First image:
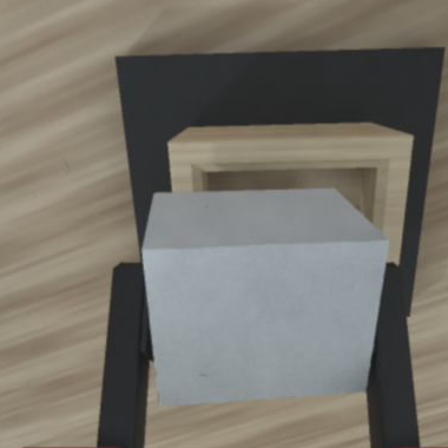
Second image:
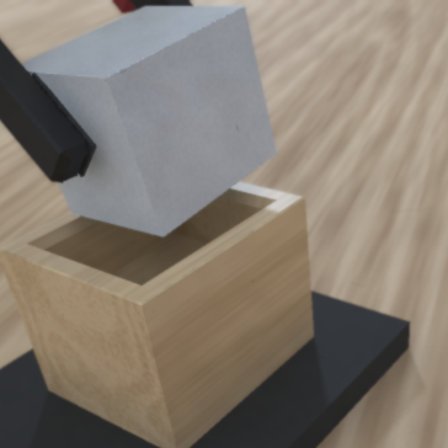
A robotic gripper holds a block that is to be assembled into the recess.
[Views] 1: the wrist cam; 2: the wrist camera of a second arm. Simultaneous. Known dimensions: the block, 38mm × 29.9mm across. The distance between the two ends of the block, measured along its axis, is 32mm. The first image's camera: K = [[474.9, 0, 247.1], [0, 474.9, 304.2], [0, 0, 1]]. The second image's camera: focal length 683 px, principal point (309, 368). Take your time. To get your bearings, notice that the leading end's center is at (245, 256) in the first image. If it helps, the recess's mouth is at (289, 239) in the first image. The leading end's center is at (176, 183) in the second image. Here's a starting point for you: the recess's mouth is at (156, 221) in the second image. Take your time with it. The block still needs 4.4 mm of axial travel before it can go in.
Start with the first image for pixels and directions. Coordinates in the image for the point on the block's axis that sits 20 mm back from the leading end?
(257, 297)
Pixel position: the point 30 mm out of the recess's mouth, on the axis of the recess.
(303, 289)
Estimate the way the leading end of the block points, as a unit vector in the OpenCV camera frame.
[-0.11, -0.47, 0.87]
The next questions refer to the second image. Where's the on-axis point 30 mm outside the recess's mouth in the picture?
(126, 78)
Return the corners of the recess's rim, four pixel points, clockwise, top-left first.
(40, 242), (167, 177), (264, 201), (141, 278)
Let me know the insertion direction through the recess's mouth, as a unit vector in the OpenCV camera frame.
[0.06, 0.79, 0.62]
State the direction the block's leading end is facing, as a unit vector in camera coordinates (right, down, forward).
[0.17, 0.74, 0.65]
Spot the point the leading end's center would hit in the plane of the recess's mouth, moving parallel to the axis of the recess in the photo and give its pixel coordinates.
(179, 201)
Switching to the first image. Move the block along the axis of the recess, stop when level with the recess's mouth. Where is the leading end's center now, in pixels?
(245, 250)
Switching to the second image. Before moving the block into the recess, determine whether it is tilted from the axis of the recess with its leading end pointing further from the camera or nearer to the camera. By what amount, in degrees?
1.4° further
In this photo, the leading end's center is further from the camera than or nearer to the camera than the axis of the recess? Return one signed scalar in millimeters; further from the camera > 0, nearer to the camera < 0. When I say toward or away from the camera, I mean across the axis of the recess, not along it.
8.5
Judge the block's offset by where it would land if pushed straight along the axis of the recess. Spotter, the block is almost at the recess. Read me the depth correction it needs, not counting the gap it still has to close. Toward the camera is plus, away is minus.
+8.5 mm
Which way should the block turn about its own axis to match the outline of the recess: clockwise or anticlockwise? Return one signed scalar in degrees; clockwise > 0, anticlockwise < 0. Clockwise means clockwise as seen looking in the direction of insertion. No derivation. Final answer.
-1.4
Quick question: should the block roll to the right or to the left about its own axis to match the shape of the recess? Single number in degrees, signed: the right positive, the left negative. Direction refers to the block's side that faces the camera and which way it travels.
1.4
